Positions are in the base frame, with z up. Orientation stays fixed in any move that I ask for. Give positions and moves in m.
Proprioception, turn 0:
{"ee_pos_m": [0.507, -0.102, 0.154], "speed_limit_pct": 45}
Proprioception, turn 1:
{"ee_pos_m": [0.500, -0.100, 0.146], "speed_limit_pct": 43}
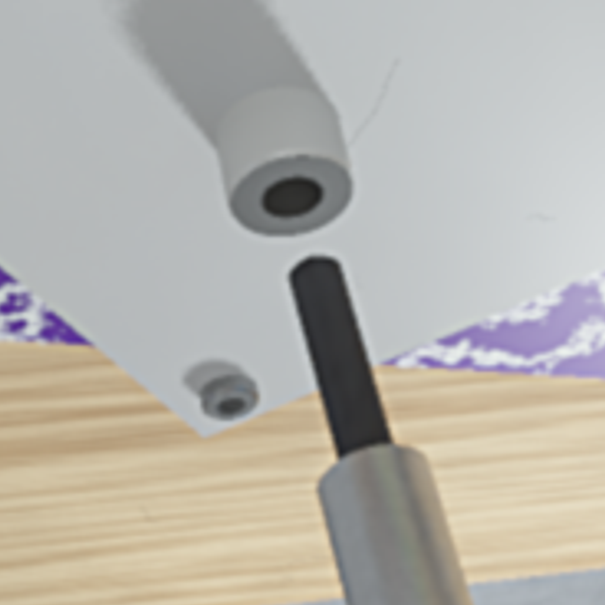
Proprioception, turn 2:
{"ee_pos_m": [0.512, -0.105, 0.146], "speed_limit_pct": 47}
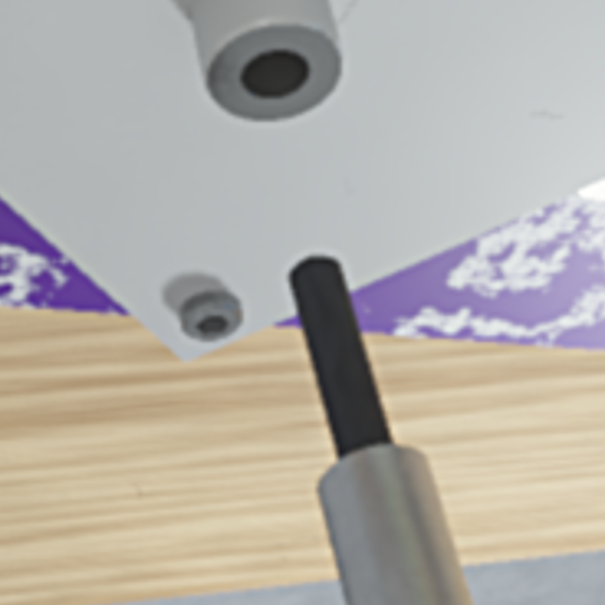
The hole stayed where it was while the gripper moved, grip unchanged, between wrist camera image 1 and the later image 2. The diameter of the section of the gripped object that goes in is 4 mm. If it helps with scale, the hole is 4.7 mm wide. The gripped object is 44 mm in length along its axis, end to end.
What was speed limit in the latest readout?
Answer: 47%
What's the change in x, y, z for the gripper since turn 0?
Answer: [0.005, -0.003, -0.008]
